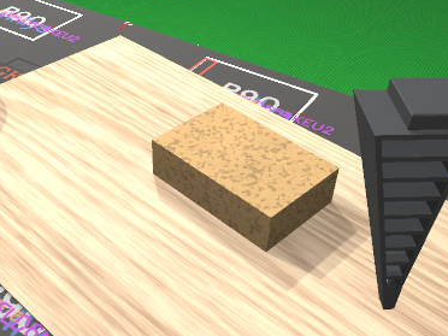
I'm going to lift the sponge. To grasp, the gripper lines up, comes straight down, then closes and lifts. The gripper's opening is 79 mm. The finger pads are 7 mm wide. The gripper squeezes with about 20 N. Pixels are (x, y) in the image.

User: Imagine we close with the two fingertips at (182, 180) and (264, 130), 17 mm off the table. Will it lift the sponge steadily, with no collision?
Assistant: Yes.
